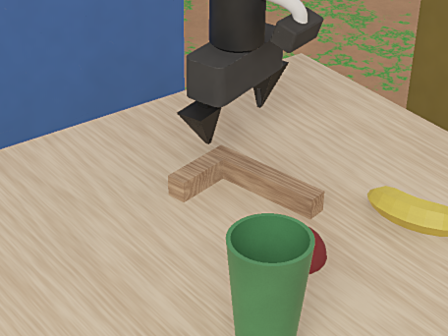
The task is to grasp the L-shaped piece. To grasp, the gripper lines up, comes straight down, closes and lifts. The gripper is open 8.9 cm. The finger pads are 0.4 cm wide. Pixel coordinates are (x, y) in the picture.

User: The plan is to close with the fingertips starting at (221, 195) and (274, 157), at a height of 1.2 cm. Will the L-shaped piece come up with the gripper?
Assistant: Yes
